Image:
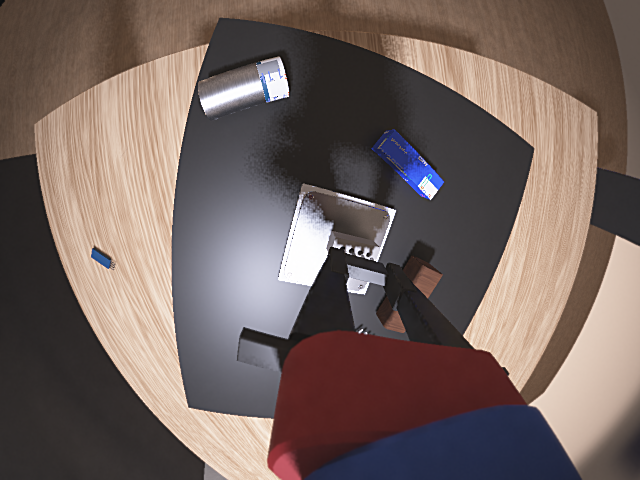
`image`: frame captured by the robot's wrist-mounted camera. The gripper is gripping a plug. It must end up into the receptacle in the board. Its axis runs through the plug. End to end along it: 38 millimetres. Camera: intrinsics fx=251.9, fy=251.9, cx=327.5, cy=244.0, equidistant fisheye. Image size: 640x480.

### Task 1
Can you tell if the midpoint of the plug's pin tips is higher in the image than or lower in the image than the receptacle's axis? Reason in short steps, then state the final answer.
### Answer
Leading end at (358, 255), receptacle at (355, 252)
Gap along the axis ≈ 2.6 mm
Pushed straight in, it lands at (357, 254)
Its miss has a component of 2.1 px down in the image
Scale that way ≈ 1.12 px/mm
Offset = 2.1 / 1.12 = 1.9 mm
Answer: Lower
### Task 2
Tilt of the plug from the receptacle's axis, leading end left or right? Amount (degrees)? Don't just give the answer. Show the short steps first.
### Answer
Leading end at (358, 255)
30 mm back along its center line: (363, 270)
If it were straight, that would be at (370, 271)
The difference has a component of 7.0 px left
At about 1.33 px/mm, that's 7.0 / 1.33 = 5.3 mm
Its back end leans asin(5.3 / 30) = 10° that way, so its leading end points right
Answer: 10° right
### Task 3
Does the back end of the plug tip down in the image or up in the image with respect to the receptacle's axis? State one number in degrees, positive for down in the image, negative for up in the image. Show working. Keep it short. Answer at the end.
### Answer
Leading end at (358, 255)
30 mm back along its center line: (363, 270)
If it were straight, that would be at (370, 271)
The difference has a component of 1.3 px up in the image
At about 1.25 px/mm, that's 1.3 / 1.25 = 1.0 mm
Its back end leans asin(1.0 / 30) = 2° that way, so its leading end points down in the image
Answer: -2
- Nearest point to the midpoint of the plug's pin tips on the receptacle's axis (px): (356, 253)
